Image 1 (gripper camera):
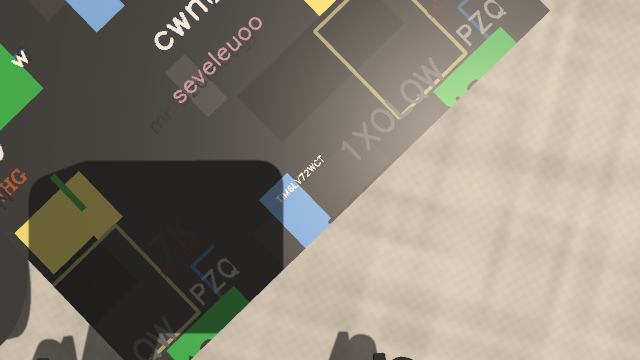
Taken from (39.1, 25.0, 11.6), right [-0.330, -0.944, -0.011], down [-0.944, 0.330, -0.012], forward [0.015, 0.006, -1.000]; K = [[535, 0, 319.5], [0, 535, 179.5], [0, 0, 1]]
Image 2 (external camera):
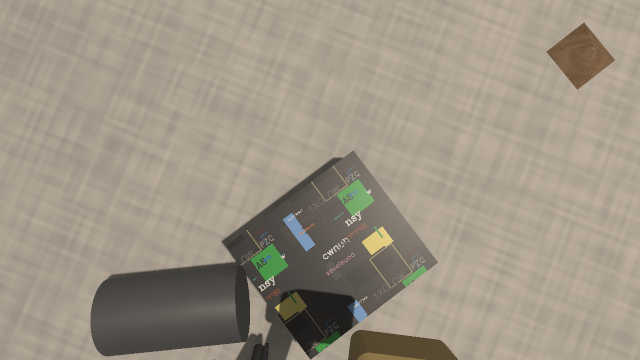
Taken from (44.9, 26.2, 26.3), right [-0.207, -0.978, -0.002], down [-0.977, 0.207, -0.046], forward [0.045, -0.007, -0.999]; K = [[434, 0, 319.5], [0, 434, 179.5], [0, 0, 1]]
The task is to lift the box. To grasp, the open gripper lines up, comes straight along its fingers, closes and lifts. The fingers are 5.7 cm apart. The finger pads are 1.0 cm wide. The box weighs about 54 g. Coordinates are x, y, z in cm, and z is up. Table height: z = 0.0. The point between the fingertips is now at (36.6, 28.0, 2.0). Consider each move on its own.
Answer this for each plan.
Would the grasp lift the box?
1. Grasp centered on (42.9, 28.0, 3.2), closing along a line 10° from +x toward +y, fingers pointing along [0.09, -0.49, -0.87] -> No.
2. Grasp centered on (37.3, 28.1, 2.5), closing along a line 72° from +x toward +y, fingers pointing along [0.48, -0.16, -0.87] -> No.
